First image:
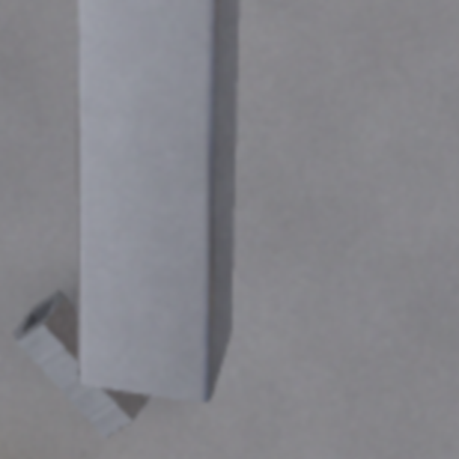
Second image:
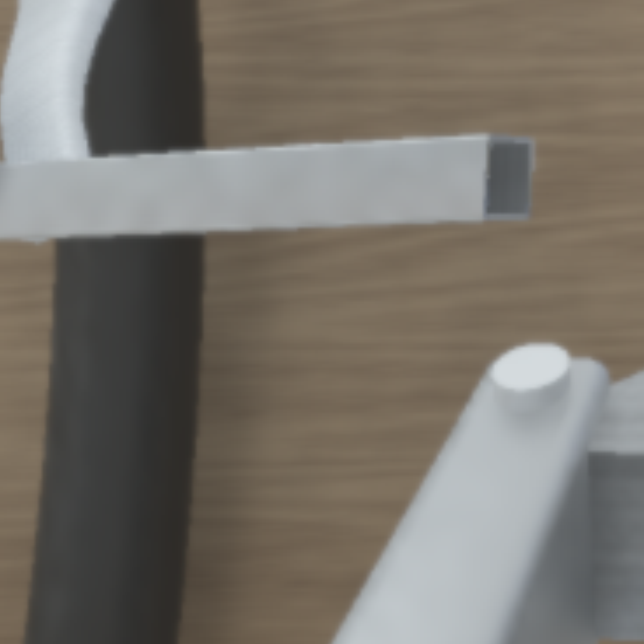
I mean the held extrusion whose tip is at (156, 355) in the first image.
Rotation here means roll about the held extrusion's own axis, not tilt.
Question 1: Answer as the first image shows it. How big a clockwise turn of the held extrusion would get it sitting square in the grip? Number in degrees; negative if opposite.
-17

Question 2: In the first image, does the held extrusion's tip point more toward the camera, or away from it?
away
